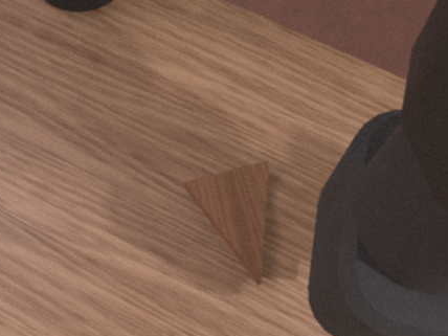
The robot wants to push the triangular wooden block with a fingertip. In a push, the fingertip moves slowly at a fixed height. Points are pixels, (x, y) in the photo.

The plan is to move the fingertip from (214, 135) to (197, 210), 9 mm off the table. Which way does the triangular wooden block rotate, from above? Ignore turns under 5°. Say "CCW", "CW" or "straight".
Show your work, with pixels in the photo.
In the photo, it goes mostly down.
The center of mass is at (237, 209).
The push's line passes left of the center of mass.
Pushing down, left of the center of mass, turns it counterclockwise.
Answer: CCW
